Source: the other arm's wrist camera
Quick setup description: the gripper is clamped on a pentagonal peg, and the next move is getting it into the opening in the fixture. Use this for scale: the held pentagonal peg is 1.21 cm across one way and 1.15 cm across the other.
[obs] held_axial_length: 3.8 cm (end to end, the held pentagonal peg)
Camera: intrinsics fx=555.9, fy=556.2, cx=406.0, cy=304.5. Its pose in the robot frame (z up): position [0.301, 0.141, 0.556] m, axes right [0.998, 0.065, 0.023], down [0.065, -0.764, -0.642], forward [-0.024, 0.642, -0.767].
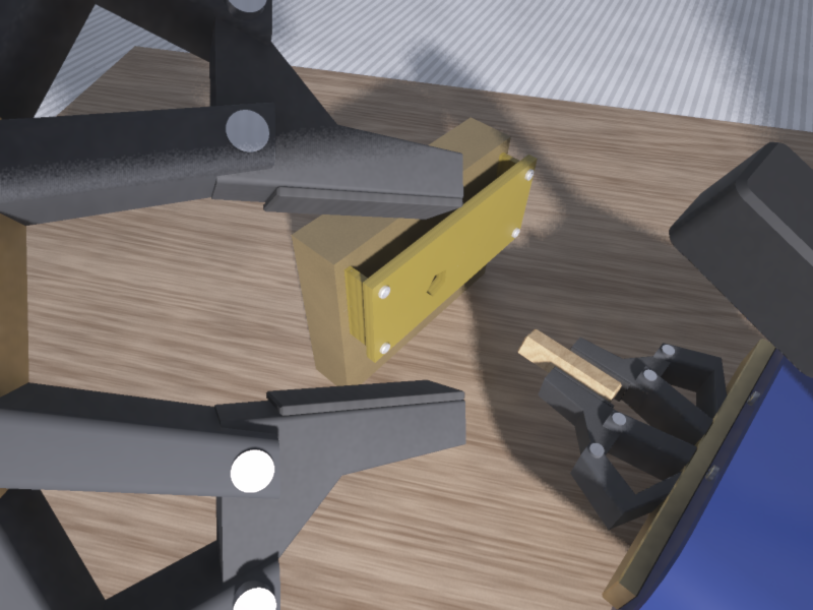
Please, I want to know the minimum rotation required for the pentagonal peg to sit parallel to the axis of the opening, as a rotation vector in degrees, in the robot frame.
[0, 0, 0]
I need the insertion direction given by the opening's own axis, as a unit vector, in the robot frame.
[-0.79, 0.61, 0.00]
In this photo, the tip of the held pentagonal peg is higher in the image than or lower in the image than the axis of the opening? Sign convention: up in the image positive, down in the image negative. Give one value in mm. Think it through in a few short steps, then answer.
Tip at (525, 341), opening at (437, 283)
Gap along the axis ≈ 44.9 mm
Pushed straight in, it lands at (437, 283)
Its miss has a component of 0.1 px down in the image
Scale that way ≈ 2.37 px/mm
Offset = 0.1 / 2.37 = 0.0 mm
So: 0.0
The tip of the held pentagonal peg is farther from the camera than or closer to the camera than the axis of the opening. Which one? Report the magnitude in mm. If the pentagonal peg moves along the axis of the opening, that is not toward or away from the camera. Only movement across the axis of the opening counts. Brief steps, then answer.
Tip at (525, 341), opening at (437, 283)
Gap along the axis ≈ 44.9 mm
Pushed straight in, it lands at (437, 283)
Its miss has a component of 0.4 px farther from the camera
Scale that way ≈ 0.92 px/mm
Offset = 0.4 / 0.92 = 0.4 mm
So: 0.4 mm farther
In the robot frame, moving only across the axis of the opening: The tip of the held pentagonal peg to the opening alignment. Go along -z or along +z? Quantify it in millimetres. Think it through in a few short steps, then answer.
Move down in the image ≈ 0.0 mm, along [-0.49, -0.63, -0.60]
Move farther from the camera ≈ -0.5 mm, along [0.37, 0.47, -0.80]
z: 0.0 × -0.6 + -0.5 × -0.8 = 0.4 mm
So: 0.4 mm +z
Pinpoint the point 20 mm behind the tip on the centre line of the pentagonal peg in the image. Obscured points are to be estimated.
(570, 370)
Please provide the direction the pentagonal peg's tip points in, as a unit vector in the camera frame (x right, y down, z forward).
[-0.75, -0.52, 0.41]
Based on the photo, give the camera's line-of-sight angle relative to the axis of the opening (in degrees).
67
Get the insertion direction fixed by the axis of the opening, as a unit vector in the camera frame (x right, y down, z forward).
[-0.75, -0.52, 0.41]
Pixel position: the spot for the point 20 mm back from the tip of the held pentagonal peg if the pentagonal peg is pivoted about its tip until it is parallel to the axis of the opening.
(570, 370)
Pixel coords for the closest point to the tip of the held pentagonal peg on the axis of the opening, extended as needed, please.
(525, 341)
